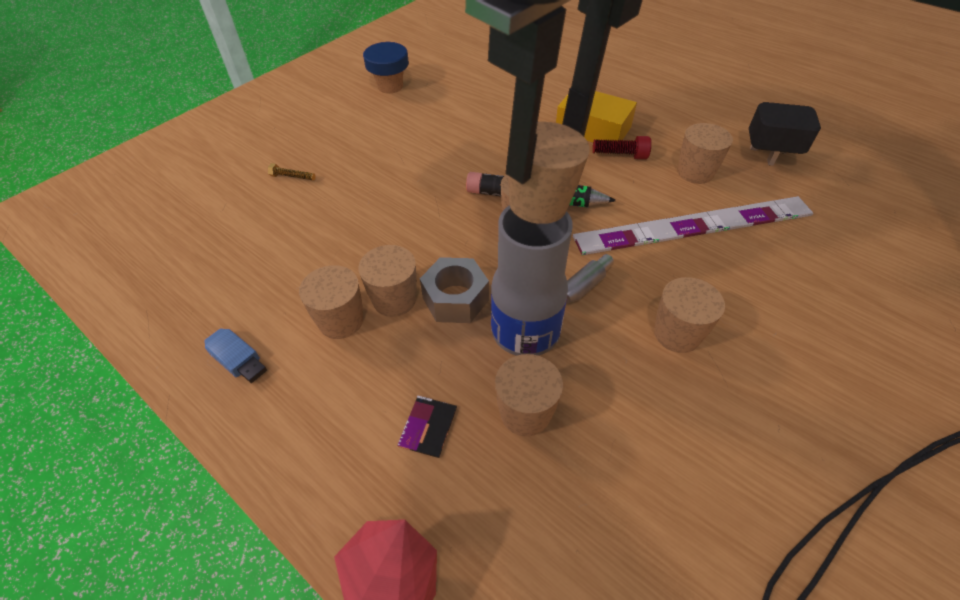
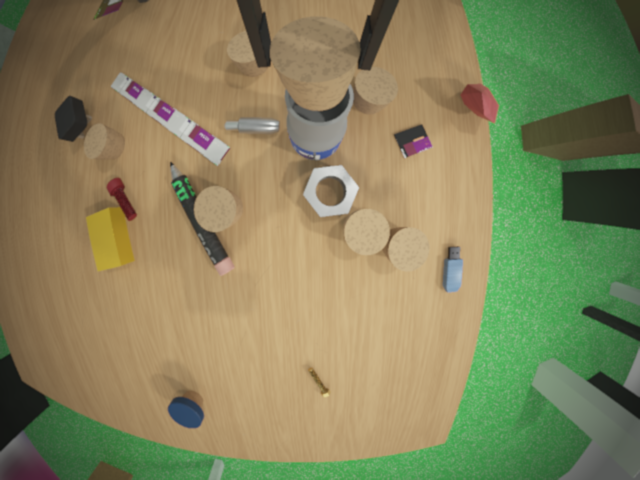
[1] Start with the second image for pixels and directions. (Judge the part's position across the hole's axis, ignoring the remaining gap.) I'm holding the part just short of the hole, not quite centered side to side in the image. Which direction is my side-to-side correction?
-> Rightward.
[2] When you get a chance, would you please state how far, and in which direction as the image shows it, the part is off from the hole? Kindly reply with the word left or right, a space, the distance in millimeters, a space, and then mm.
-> left 1.1 mm
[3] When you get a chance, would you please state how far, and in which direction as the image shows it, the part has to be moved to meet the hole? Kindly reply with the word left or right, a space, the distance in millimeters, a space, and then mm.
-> right 1.1 mm
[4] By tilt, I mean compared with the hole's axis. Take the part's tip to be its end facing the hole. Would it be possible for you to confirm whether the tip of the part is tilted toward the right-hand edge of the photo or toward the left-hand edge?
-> It is tilted toward the right-hand edge.
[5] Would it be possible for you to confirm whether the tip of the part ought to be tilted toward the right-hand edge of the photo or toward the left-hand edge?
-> It ought to be tilted toward the left-hand edge.
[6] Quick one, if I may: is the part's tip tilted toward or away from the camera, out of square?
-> Toward
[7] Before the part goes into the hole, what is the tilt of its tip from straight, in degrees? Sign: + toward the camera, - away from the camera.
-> +3°
